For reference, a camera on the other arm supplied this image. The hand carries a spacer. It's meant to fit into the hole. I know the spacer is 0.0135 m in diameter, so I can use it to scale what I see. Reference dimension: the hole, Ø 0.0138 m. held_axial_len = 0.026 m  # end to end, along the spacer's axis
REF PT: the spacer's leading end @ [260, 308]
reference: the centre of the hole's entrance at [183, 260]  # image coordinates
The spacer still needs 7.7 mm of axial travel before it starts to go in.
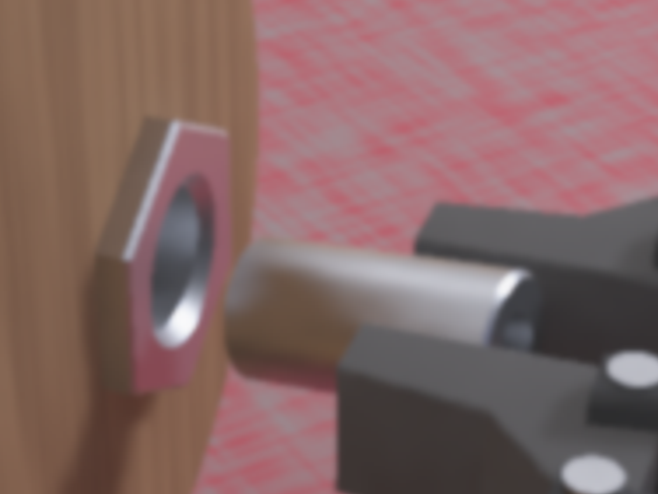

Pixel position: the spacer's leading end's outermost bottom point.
[249, 379]

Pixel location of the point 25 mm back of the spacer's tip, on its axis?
[506, 346]

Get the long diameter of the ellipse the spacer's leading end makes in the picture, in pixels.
145 px

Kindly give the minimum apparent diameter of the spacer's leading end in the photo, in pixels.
69 px

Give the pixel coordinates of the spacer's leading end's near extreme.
[225, 302]

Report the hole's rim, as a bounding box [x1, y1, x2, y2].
[155, 187, 210, 332]

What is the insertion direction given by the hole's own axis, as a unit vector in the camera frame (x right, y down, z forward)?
[-0.94, -0.20, 0.28]

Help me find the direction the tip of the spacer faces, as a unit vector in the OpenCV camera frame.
[-0.87, -0.18, 0.47]

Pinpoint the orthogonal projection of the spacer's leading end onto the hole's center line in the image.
[260, 274]

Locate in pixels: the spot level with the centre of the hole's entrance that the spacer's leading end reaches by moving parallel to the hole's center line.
[184, 294]

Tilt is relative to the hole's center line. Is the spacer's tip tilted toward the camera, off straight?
No.

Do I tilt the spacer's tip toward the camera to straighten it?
Yes.

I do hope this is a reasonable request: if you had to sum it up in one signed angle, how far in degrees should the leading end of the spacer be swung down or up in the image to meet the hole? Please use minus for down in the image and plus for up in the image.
+2°

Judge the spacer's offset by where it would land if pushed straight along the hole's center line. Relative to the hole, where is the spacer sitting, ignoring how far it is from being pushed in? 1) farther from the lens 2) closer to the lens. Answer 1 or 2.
1
